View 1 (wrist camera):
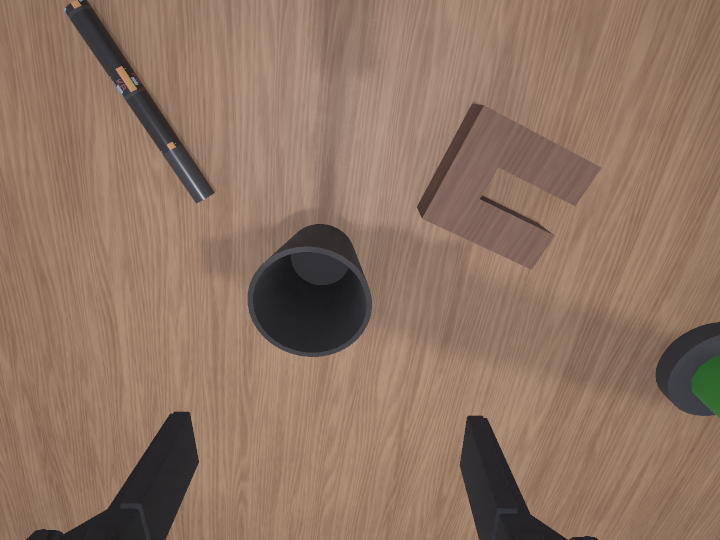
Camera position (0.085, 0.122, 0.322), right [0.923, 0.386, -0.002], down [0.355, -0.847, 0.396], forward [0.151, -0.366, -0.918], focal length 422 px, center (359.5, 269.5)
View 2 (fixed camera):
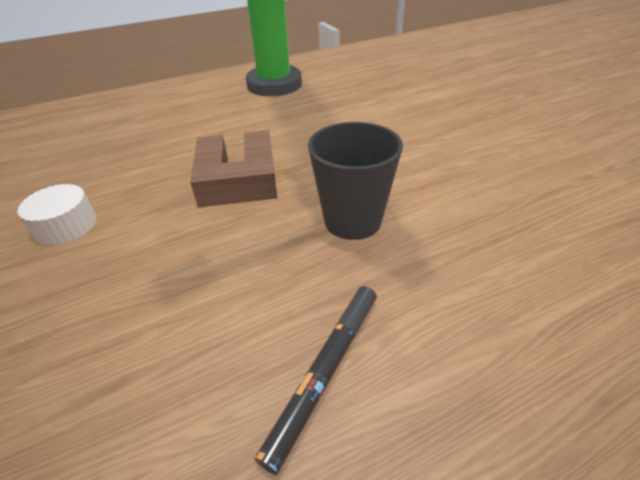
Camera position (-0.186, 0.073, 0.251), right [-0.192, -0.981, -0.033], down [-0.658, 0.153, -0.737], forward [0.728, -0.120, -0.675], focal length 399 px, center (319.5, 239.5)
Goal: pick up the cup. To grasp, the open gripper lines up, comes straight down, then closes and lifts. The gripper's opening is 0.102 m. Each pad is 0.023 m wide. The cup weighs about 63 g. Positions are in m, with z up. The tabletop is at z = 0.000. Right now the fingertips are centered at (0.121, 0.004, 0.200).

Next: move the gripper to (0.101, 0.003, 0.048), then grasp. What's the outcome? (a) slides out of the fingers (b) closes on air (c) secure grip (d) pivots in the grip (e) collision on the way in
c

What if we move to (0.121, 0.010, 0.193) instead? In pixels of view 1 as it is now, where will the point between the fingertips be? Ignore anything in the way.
(335, 415)

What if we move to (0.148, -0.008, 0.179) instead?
(379, 439)

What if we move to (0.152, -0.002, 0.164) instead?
(389, 408)

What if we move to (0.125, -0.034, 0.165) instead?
(313, 441)

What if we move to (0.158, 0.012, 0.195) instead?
(422, 442)

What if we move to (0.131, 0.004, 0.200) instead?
(351, 446)

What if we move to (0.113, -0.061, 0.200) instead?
(257, 537)

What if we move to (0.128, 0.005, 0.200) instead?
(347, 441)
